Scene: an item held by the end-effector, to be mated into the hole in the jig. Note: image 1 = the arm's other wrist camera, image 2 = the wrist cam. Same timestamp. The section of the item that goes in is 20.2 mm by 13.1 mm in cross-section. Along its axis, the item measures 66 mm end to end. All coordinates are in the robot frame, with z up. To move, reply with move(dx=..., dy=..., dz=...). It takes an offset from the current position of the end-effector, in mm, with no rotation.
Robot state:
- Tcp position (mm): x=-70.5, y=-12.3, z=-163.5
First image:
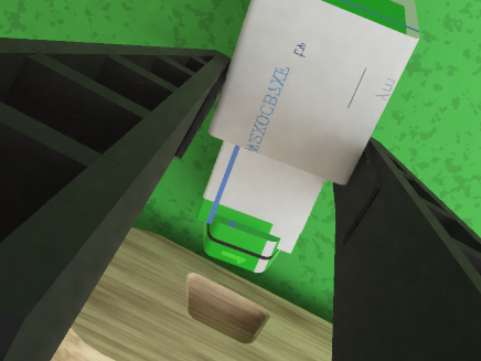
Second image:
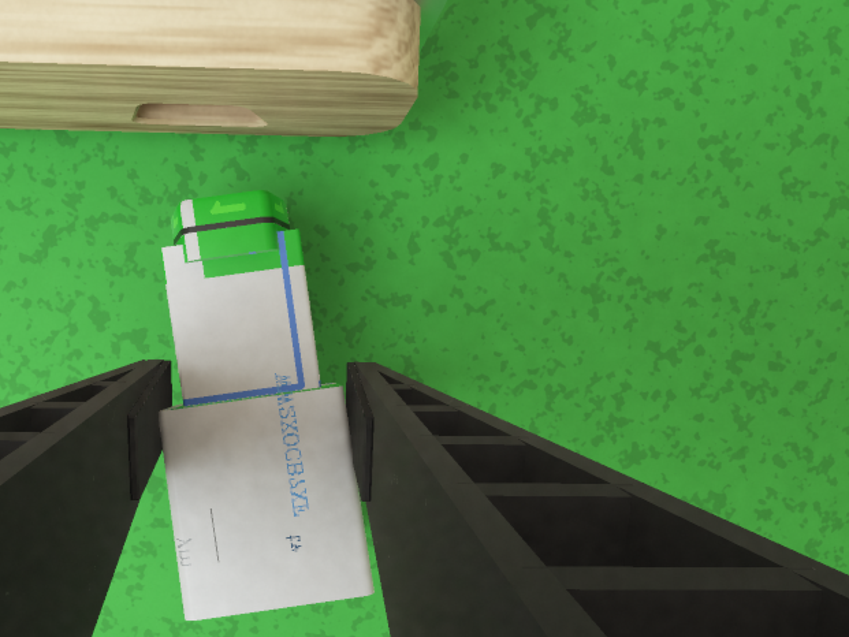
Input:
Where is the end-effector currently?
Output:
x=-70.5, y=-12.3, z=-163.5
